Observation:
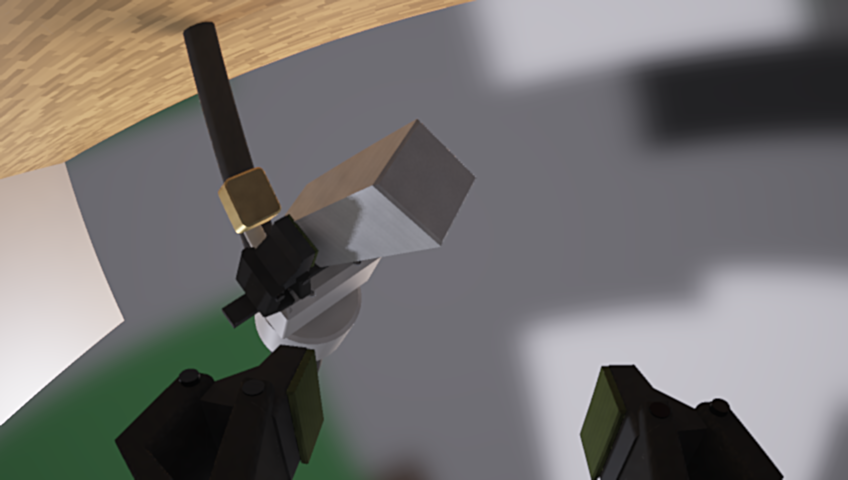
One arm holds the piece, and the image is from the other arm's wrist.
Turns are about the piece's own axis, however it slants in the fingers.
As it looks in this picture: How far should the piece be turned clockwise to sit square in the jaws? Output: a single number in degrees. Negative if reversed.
24.2
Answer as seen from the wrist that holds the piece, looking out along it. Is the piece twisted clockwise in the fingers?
Yes
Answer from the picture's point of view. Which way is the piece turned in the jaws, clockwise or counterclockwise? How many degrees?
Counterclockwise, 24.2 degrees
